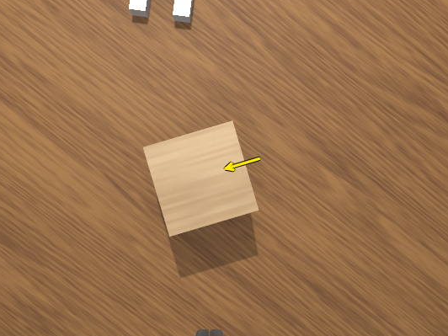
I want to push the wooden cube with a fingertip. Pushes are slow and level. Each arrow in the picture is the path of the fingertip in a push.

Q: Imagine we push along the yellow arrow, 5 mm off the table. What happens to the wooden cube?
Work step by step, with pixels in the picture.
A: The push goes from (259, 158) to (226, 168).
In the picture, it goes mostly left.
The center of mass is at (201, 176).
The push's line passes through the center of mass.
Pushing left, through the center of mass, slides it with almost no turn.
Answer: It slides along with almost no turn.
